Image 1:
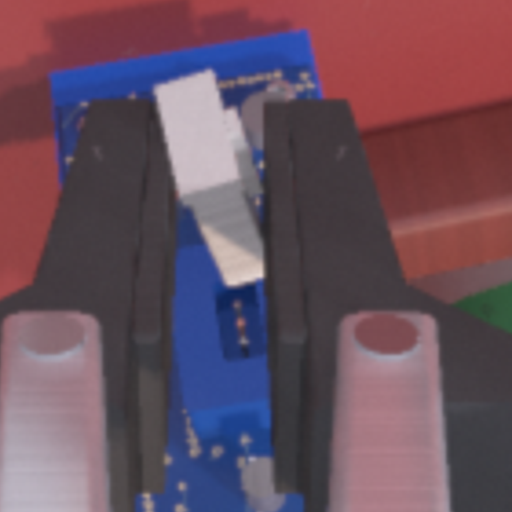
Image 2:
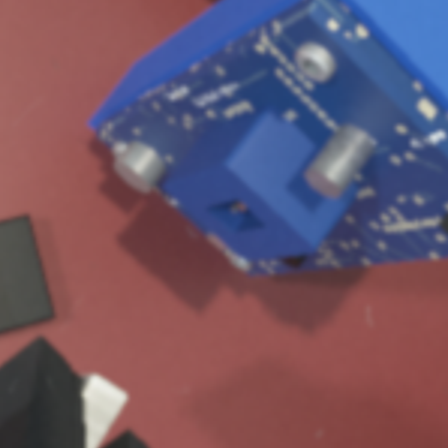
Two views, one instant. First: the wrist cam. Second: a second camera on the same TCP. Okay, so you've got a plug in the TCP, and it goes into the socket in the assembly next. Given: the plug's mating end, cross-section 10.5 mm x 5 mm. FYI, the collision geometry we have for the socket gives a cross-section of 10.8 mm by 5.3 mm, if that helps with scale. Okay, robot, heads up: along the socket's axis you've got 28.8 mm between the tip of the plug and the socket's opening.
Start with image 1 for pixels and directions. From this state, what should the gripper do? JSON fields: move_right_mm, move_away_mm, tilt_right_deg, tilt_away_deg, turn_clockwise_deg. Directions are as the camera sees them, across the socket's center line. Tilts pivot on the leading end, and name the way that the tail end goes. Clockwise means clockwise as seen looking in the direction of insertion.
{"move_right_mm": -1.7, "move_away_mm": 4.4, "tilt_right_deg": 6, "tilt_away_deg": 0, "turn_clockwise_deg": 4}
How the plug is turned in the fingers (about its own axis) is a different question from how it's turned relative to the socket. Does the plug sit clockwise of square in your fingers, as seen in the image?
No
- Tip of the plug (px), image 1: [239, 237]
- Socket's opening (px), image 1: [239, 318]
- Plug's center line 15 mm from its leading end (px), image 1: [209, 164]
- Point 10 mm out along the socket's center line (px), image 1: [232, 282]
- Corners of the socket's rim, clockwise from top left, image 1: [211, 282], [253, 275], [267, 355], [224, 362]
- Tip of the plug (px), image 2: [101, 383]
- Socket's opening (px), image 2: [234, 217]
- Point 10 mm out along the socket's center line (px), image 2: [189, 276]
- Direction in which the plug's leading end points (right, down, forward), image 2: [0.52, -0.85, 0.06]
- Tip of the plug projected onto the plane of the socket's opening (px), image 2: [239, 204]
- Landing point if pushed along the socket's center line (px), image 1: [259, 348]
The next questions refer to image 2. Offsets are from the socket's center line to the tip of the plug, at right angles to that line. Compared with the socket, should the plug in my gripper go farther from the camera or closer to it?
It should go farther from the camera.
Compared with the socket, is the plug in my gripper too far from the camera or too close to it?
It's too close to the camera.
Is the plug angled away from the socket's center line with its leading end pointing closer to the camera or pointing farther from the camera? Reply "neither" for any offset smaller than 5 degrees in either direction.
neither
